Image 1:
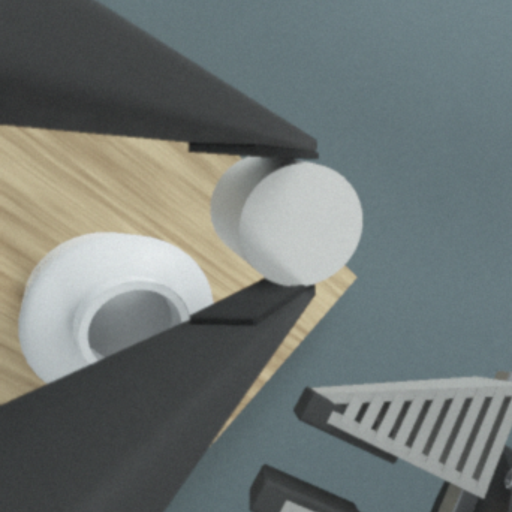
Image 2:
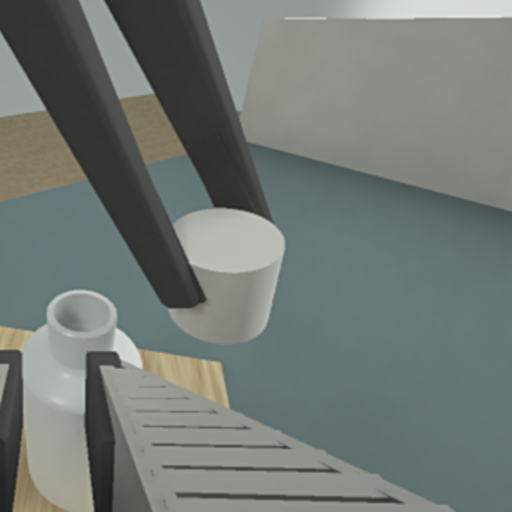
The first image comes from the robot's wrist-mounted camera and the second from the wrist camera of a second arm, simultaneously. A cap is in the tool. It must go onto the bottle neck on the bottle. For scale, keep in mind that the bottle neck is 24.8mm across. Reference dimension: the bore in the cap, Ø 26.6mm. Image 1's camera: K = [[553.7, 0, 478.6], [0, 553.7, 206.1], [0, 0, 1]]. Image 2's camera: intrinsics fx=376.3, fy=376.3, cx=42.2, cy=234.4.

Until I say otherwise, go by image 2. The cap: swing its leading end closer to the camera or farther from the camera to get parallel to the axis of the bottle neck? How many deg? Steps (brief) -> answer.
If it were straight, the cap would be seen about 52° from end-on
It's seen about 44° from end-on
Its back end leans 52 - 44 = 8° closer to the camera, so its leading end points farther from the camera
So: 8 degrees closer
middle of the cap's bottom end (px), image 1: [267, 207]
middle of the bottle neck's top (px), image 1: [136, 330]
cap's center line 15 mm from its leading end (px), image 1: [286, 216]
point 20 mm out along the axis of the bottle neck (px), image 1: [149, 343]
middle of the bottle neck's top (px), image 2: [81, 311]
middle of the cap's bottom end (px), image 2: [215, 307]
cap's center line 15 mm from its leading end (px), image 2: [219, 272]
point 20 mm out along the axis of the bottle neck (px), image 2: [83, 265]
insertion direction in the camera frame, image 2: [0.03, 0.86, 0.50]
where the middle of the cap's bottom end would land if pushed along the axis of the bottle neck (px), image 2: [210, 327]
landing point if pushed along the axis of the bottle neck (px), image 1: [257, 207]
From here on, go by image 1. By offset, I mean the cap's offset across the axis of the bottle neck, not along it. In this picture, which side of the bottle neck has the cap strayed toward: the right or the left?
It has strayed toward the right.
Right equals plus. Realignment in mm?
-29.2 mm
